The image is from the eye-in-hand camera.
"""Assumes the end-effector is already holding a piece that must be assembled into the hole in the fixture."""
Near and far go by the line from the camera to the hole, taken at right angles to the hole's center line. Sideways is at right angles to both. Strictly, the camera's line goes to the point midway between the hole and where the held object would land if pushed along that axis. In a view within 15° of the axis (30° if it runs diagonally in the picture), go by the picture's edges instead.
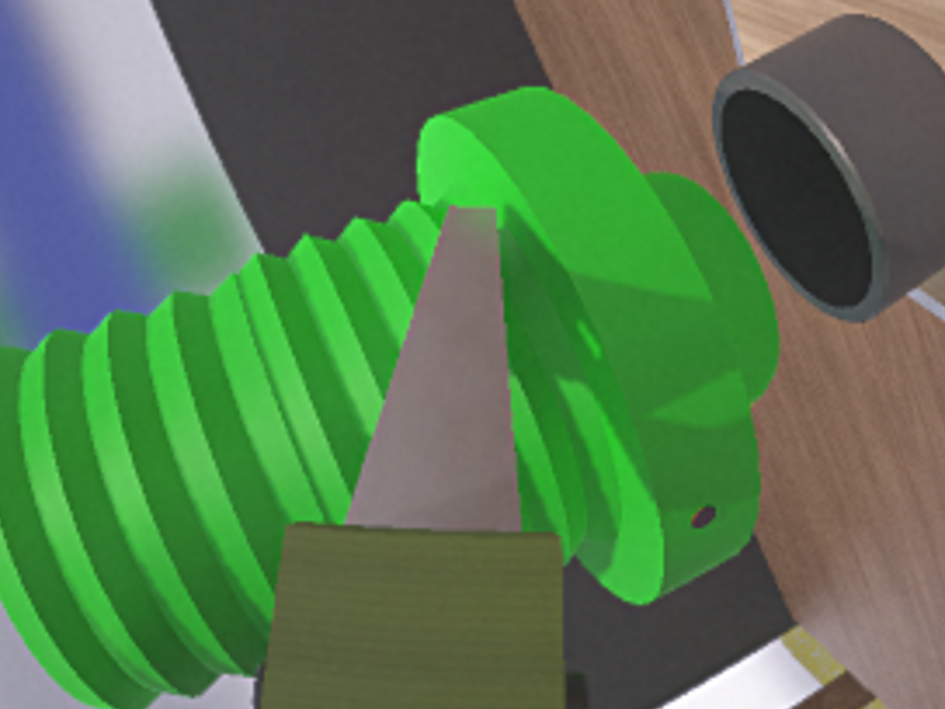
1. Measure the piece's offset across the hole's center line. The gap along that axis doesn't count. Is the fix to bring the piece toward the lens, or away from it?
Toward the lens, 1.9 mm.

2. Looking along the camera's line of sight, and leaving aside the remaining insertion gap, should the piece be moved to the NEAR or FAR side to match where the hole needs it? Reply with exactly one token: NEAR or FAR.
NEAR

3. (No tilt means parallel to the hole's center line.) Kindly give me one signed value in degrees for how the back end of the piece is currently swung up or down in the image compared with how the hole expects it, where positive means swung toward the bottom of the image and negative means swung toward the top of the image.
-5°

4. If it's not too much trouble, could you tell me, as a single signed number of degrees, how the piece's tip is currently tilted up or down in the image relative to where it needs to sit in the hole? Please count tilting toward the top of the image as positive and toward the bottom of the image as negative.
-5°

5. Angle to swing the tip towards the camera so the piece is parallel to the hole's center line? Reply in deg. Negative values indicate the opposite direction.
+9

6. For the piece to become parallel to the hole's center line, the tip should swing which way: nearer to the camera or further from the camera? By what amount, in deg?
9 deg nearer

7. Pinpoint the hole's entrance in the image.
(791, 201)

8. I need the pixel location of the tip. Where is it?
(703, 286)

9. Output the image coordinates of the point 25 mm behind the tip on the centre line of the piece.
(513, 371)

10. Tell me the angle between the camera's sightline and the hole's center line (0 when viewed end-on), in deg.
66

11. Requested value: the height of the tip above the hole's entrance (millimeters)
14.4

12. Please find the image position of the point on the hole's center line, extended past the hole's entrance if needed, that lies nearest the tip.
(693, 258)

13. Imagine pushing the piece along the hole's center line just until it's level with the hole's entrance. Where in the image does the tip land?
(799, 228)

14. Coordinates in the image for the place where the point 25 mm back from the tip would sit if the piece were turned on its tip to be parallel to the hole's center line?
(517, 389)
